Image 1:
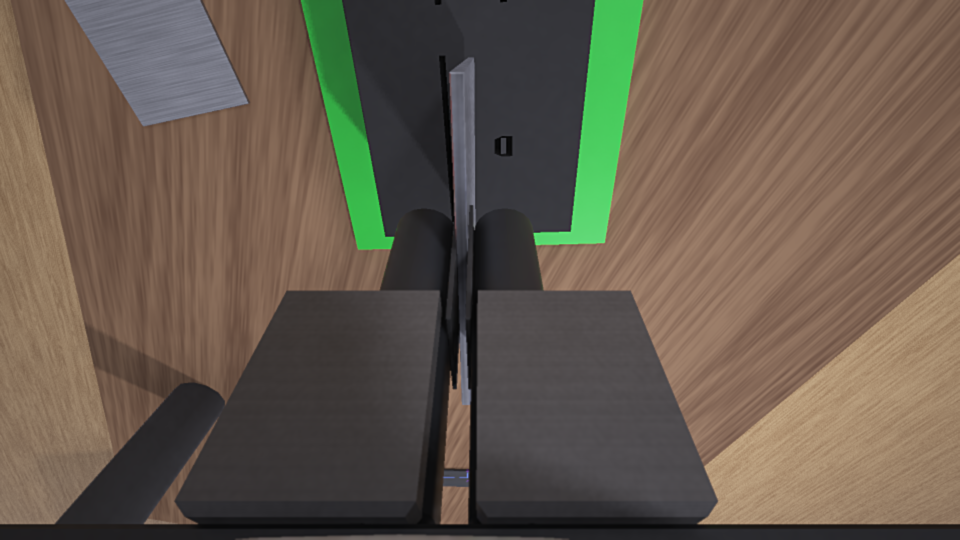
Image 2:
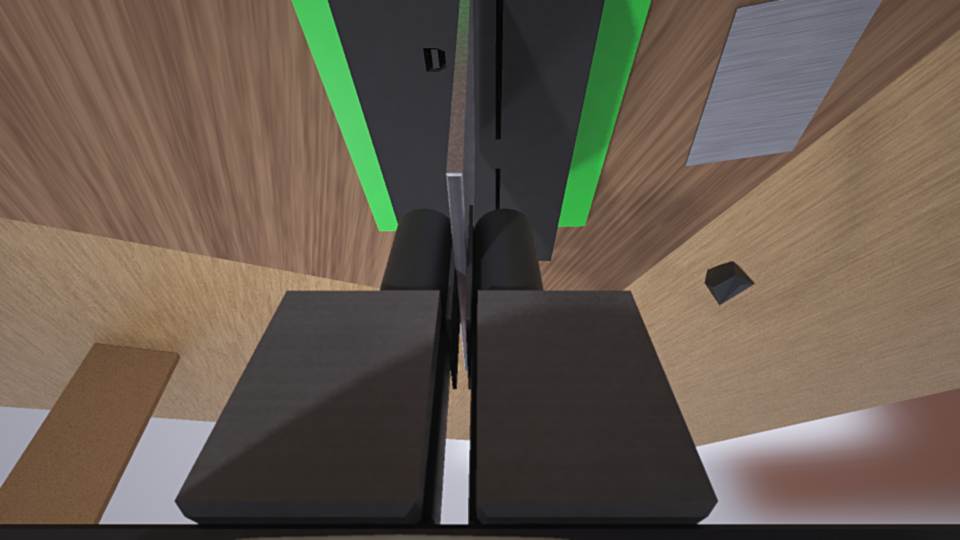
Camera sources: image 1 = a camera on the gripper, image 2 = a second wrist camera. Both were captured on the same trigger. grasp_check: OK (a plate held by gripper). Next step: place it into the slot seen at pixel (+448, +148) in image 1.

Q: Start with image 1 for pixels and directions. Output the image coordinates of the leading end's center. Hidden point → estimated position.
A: (472, 152)
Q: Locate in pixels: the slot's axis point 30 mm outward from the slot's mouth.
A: (442, 168)
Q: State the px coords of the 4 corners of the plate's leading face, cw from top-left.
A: (468, 60), (474, 60), (475, 226), (470, 226)
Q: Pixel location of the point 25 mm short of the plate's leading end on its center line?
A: (471, 170)
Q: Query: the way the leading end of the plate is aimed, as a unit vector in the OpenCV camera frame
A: [0.00, -0.52, 0.86]
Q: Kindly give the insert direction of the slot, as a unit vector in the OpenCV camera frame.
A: [0.00, -0.52, 0.86]
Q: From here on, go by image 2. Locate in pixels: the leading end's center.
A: (470, 65)
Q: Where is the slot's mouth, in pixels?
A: (499, 57)
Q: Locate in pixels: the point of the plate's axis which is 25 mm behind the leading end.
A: (469, 105)
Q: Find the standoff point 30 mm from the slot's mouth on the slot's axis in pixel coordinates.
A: (502, 104)
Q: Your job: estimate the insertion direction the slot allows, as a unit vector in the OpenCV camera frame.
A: [0.00, -0.81, 0.58]
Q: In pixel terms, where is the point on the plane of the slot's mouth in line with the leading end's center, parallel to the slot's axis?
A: (471, 57)
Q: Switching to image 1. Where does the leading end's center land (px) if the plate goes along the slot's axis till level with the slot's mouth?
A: (472, 149)
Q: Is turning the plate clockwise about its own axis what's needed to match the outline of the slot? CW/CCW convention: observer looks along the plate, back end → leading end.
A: no
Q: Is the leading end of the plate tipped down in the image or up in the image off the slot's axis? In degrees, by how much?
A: 0 degrees
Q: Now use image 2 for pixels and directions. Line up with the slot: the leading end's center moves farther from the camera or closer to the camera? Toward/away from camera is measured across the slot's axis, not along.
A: farther
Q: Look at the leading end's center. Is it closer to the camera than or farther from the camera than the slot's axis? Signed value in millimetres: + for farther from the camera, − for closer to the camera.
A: -0.7
